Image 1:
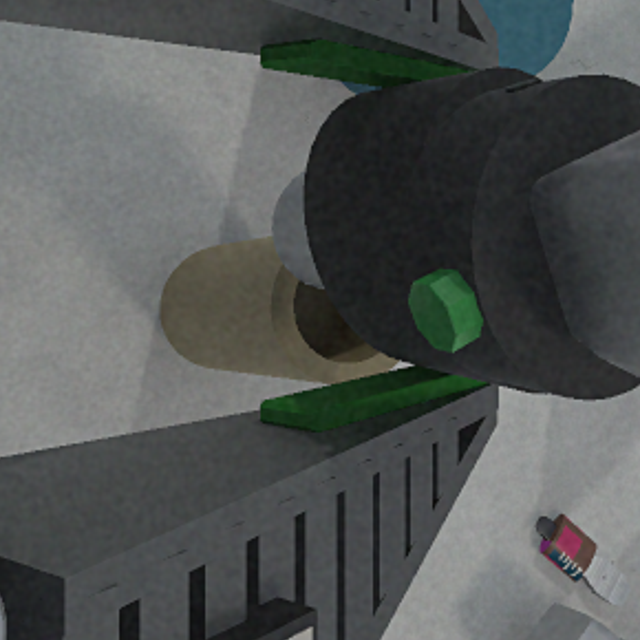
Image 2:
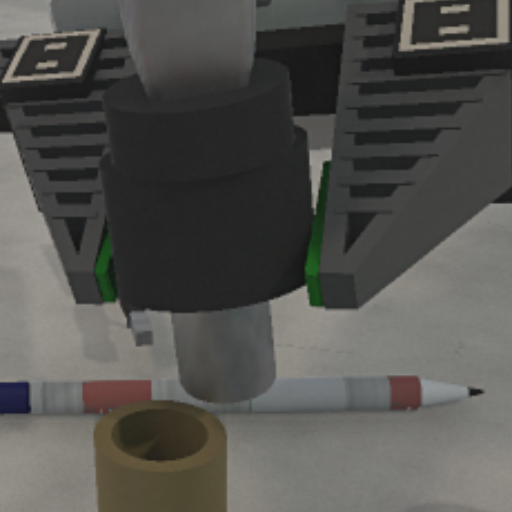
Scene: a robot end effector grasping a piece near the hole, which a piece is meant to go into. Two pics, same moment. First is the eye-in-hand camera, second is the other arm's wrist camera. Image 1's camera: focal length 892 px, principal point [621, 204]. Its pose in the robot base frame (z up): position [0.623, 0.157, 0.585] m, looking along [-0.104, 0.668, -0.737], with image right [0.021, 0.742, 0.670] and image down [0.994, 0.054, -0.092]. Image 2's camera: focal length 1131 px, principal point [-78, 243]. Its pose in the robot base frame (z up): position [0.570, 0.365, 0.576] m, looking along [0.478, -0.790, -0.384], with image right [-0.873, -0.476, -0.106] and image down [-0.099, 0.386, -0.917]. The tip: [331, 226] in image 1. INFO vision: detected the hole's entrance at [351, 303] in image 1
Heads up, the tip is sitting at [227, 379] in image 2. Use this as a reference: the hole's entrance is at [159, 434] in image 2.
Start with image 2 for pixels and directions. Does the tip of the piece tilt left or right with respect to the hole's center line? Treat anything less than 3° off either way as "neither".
right
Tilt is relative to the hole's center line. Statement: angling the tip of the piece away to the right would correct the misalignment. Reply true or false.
false
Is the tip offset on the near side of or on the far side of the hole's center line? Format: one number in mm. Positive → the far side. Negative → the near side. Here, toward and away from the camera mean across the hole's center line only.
3.7
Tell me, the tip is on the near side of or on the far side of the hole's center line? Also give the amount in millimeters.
far side, 3.7 mm
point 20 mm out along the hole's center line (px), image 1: [427, 302]
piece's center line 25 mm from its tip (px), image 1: [441, 230]
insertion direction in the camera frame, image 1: [-0.67, 0.09, 0.74]
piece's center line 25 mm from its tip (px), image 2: [211, 239]
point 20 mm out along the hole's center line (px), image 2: [156, 326]
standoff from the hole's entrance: 8.3 mm
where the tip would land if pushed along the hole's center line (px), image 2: [227, 423]
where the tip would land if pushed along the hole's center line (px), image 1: [303, 230]
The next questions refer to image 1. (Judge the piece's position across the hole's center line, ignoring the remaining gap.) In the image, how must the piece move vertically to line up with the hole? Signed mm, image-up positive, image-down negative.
-10.2 mm
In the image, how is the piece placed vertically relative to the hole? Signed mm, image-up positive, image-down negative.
+10.2 mm
